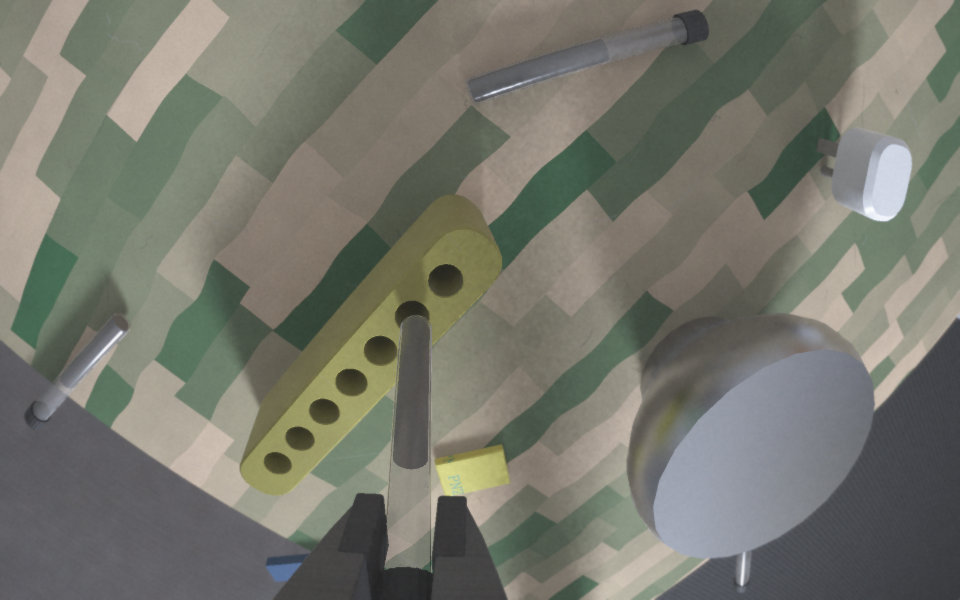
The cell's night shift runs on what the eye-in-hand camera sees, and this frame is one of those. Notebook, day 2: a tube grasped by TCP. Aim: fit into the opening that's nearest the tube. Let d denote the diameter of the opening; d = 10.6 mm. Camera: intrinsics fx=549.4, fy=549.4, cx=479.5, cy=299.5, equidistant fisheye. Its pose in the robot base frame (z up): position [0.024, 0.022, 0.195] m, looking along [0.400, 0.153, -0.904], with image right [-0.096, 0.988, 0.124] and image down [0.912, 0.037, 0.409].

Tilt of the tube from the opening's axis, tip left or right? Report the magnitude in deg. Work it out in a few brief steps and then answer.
Tip at (416, 326)
50 mm back along its center line: (410, 458)
If it were straight, that would be at (421, 427)
The difference has a component of 13.3 px left
At about 4.34 px/mm, that's 13.3 / 4.34 = 3.1 mm
Its tail end leans asin(3.1 / 50) = 4° that way, so its tip points right
Answer: 4° right
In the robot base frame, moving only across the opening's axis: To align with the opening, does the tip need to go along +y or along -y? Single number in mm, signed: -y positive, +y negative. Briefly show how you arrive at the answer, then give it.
Move right ≈ -1.2 mm, along [-0.08, 1.00, 0.00]
Move farther from the camera ≈ -1.2 mm, along [1.00, 0.08, 0.00]
y: -1.2 × 1.0 + -1.2 × 0.08 = -1.3 mm
Answer: 1.3
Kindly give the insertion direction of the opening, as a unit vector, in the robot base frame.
[0.00, 0.00, -1.00]
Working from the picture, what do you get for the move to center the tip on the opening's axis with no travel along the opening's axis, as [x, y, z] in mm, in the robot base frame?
[-1.2, -1.3, 0.0]
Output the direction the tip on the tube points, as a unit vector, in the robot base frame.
[-0.21, 0.05, -0.98]
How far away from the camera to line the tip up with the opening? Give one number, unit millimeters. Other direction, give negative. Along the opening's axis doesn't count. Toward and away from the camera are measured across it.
-1.2
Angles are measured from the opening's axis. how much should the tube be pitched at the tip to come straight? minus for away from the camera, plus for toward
-12°
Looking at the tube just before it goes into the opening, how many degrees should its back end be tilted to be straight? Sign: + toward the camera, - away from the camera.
+12°
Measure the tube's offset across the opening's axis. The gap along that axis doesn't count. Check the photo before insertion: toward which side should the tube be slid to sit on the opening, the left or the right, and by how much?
The left, 1.2 mm
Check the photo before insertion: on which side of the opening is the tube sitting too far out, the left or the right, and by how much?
The right, 1.2 mm
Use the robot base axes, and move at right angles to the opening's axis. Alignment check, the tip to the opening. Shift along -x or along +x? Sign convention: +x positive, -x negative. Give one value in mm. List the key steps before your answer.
Move right ≈ -1.2 mm, along [-0.08, 1.00, 0.00]
Move farther from the camera ≈ -1.2 mm, along [1.00, 0.08, 0.00]
x: -1.2 × -0.08 + -1.2 × 1.0 = -1.1 mm
Answer: -1.1
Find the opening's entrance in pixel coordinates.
(412, 316)
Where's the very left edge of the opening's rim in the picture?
(394, 317)
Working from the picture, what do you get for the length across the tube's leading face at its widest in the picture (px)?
29
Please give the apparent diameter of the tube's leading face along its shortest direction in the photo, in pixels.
22
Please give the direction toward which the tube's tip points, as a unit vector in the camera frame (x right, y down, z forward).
[-0.06, -0.59, 0.81]
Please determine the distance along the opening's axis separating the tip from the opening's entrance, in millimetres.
4.4
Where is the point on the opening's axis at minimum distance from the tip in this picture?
(412, 323)
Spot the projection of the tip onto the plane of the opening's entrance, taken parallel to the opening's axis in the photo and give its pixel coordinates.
(416, 320)
